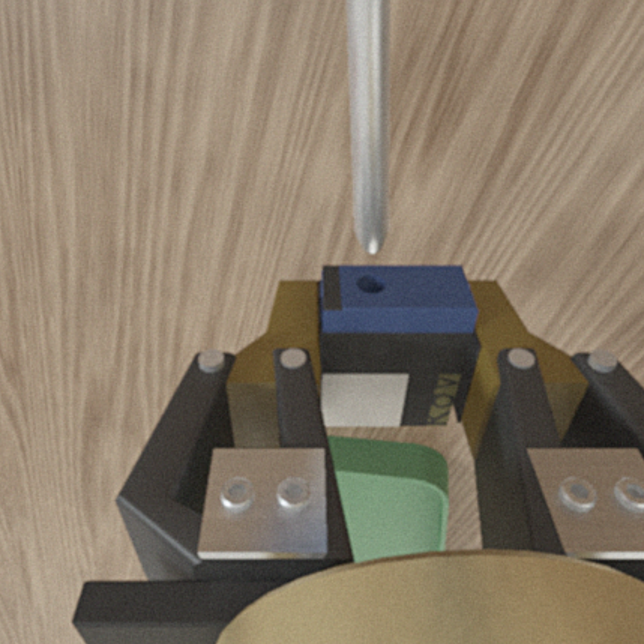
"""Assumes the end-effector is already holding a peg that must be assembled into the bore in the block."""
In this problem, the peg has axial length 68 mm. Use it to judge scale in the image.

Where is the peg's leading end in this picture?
(372, 247)
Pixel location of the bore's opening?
(371, 284)
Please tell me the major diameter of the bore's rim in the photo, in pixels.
30
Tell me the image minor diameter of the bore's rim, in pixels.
19
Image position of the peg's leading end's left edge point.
(362, 247)
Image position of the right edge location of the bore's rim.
(386, 285)
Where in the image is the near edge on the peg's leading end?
(371, 252)
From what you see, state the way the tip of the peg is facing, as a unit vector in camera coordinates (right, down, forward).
[0.08, 0.80, 0.59]
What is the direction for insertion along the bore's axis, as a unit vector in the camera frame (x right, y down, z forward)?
[0.00, 0.76, 0.65]
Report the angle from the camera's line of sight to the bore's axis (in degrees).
50.7
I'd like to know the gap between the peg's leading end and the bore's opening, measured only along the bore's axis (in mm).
16.6
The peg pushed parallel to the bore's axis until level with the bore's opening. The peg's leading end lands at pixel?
(365, 318)
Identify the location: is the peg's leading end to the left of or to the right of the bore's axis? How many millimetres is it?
0.5 mm left
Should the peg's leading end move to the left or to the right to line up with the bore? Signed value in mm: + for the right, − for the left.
0.5
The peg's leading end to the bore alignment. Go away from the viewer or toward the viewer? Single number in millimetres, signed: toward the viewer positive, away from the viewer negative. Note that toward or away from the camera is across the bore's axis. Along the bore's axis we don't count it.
-10.4
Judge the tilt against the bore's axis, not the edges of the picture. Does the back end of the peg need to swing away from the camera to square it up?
No
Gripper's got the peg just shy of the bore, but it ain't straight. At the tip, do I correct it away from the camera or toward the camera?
Away
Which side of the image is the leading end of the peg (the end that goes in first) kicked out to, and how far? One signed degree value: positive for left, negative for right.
-5.3°
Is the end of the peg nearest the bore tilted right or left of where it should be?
right
